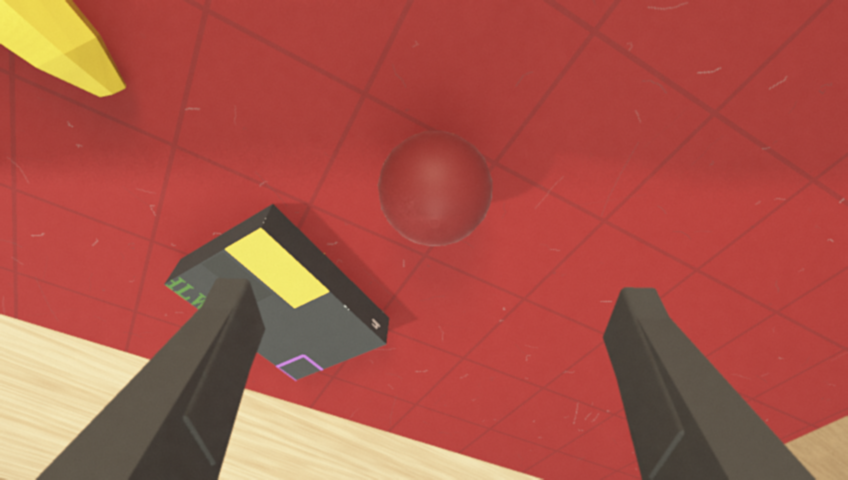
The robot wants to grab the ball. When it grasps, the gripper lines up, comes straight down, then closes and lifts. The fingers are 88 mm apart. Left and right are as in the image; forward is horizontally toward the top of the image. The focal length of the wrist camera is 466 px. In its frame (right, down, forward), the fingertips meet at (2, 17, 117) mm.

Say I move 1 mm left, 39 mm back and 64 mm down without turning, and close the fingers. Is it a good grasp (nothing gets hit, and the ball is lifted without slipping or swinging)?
No.

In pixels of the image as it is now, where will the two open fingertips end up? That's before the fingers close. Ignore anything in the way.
(325, 254) and (540, 258)
